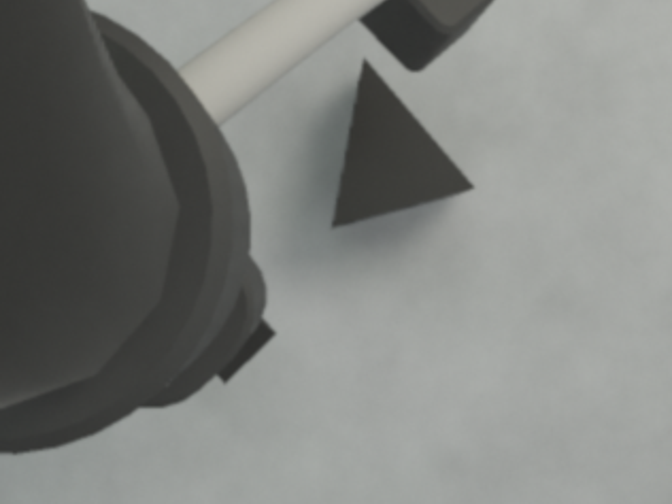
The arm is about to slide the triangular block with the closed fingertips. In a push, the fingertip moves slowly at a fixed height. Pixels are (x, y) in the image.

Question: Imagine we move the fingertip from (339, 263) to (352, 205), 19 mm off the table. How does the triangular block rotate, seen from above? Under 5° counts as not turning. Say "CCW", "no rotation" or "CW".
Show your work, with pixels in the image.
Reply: In the image, it goes mostly up.
The center of mass is at (386, 162).
The push's line passes left of the center of mass.
Pushing up, left of the center of mass, turns it clockwise.
Answer: CW
